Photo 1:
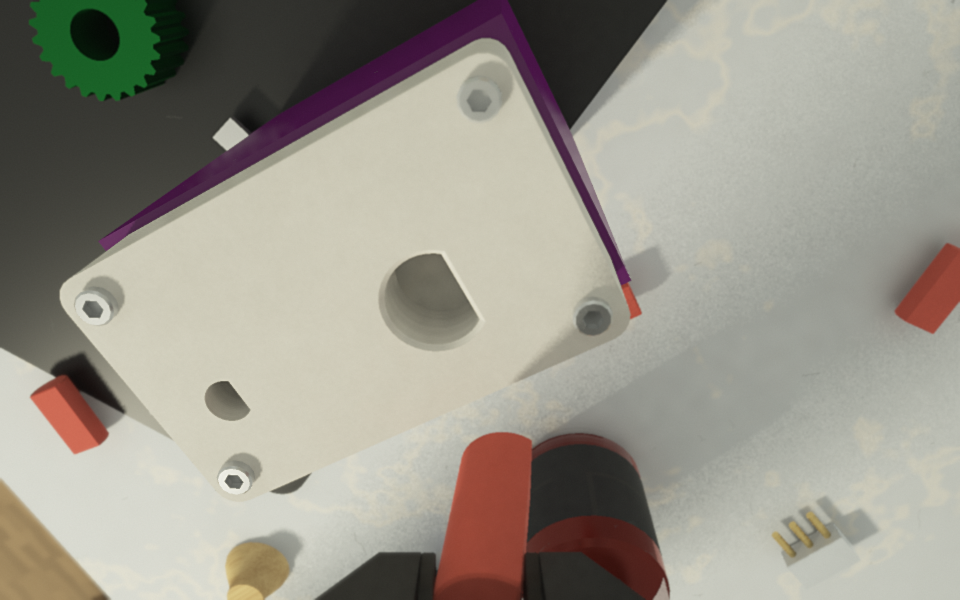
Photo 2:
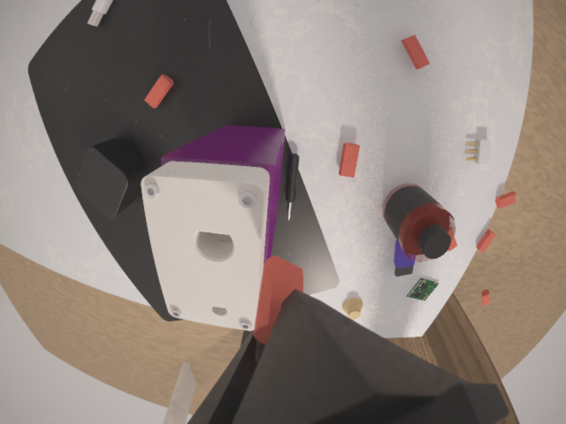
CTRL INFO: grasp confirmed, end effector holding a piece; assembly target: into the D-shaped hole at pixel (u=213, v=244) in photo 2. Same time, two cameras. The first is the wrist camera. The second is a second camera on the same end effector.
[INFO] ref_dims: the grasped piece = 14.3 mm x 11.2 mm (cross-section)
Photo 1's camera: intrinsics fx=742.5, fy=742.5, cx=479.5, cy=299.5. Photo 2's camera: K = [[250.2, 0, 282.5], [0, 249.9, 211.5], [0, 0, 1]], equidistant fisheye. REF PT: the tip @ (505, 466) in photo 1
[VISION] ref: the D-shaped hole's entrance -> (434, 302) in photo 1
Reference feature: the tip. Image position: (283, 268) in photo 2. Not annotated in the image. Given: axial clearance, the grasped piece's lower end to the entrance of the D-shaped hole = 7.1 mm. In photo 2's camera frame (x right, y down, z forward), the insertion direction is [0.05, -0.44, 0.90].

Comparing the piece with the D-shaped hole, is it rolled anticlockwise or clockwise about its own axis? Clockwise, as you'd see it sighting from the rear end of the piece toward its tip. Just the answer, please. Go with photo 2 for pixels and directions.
Clockwise
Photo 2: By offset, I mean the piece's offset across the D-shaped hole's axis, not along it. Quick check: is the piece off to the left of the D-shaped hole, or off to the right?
It's off to the right.
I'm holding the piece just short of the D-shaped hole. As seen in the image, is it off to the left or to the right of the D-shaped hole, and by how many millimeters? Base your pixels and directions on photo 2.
To the right, 28 mm
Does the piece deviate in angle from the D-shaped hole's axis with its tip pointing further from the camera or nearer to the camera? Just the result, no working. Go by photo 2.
Nearer
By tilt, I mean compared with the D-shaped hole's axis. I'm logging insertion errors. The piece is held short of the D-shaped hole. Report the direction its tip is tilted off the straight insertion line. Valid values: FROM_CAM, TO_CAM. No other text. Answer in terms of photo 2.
TO_CAM
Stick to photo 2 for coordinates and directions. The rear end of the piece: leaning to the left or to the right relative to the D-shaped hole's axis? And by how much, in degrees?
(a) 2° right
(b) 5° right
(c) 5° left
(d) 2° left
a
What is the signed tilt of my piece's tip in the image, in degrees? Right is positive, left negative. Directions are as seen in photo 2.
-2°
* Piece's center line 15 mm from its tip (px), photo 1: (496, 536)
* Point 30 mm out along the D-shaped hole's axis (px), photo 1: (413, 409)
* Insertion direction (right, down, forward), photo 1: [0.03, -0.42, 0.91]
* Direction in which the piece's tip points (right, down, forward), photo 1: [0.11, -0.46, 0.88]
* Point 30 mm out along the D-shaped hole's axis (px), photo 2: (187, 298)
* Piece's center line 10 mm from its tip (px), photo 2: (281, 289)
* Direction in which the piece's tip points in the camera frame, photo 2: [0.05, -0.53, 0.85]
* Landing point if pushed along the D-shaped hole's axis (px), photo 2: (284, 256)
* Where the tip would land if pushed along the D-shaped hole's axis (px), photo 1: (505, 440)
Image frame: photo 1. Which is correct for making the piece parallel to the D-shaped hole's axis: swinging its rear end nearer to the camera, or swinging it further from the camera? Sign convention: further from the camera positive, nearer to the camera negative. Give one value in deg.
-3
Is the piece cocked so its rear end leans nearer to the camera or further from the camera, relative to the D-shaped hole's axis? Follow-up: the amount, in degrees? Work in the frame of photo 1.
3° further
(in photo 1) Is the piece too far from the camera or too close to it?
Too far from the camera, by 25 mm.
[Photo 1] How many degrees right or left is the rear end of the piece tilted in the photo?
5° left.
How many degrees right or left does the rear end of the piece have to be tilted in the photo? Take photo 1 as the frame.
5° right.
